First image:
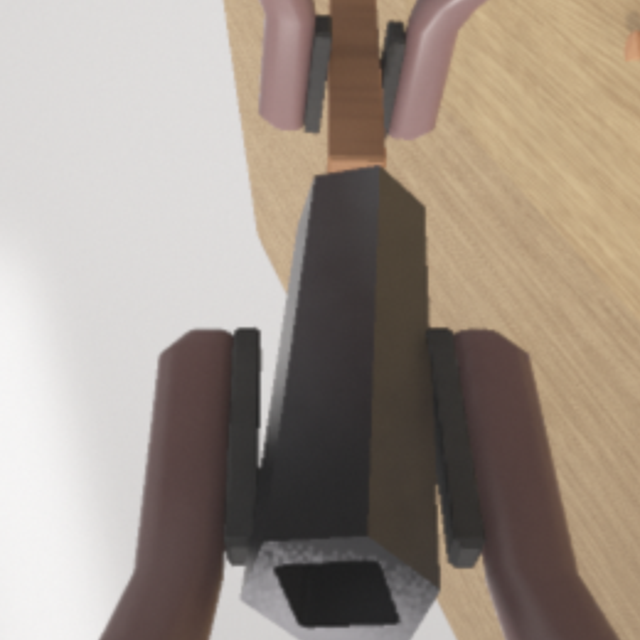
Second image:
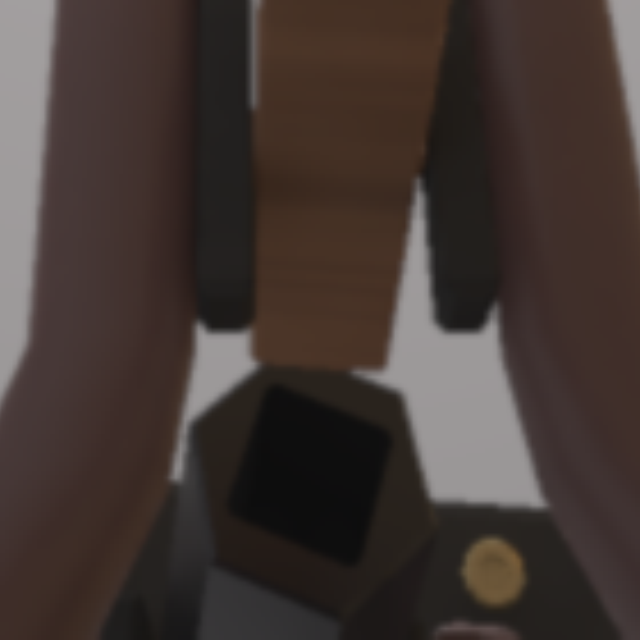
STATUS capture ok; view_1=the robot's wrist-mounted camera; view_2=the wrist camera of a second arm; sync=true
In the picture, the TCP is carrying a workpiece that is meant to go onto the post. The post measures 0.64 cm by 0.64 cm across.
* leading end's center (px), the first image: (360, 213)
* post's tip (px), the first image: (356, 179)
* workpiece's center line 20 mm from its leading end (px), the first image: (351, 369)
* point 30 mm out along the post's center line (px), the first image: (362, 439)
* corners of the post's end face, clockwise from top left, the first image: (331, 160), (382, 162), (379, 196), (330, 195)
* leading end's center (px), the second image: (311, 471)
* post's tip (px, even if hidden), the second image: (320, 297)
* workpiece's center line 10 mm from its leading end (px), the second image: (290, 573)
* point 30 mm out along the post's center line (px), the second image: (301, 500)
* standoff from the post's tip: 9.0 mm
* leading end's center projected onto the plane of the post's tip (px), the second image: (318, 405)
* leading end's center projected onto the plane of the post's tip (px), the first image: (358, 149)
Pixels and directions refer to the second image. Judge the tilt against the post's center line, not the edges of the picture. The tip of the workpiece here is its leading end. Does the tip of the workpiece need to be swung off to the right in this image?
No.
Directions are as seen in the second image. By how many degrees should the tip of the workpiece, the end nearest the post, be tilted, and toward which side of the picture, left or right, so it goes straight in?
3° to the left
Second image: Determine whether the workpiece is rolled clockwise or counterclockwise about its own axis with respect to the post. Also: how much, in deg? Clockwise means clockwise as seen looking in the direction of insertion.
16 deg counterclockwise
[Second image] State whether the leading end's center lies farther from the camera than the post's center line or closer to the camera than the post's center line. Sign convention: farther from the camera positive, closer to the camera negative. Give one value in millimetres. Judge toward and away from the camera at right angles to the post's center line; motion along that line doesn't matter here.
-4.6
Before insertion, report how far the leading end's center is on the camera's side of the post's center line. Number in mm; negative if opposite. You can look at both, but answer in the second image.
4.6
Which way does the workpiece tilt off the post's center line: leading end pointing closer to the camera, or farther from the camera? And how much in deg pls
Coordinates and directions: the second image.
11 deg farther
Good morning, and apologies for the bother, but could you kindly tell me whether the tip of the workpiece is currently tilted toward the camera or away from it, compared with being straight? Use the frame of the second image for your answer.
Away
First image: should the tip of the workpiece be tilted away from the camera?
no
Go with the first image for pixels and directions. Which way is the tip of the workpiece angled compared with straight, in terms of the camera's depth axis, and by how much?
Away from the camera, 11°
